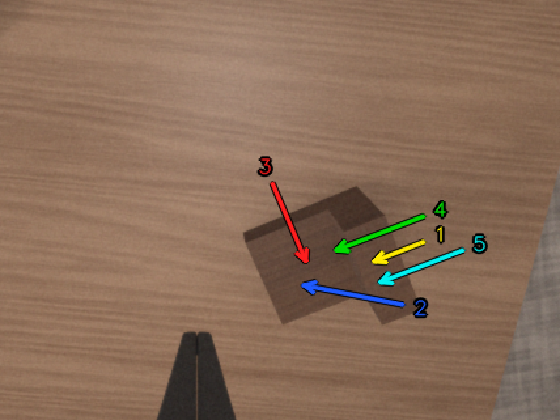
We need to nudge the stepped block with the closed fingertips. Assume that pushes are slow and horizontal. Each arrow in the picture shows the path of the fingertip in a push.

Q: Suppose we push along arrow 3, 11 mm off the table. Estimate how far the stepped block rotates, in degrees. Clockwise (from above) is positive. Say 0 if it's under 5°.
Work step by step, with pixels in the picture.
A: The push goes from (272, 183) to (305, 261).
In the picture, it goes mostly down.
The center of mass is at (338, 256). Projected to the push's height, it's at (335, 251).
The push's line passes left of the center of mass.
Pushing down, left of the center of mass, turns it counterclockwise.
Answer: -28
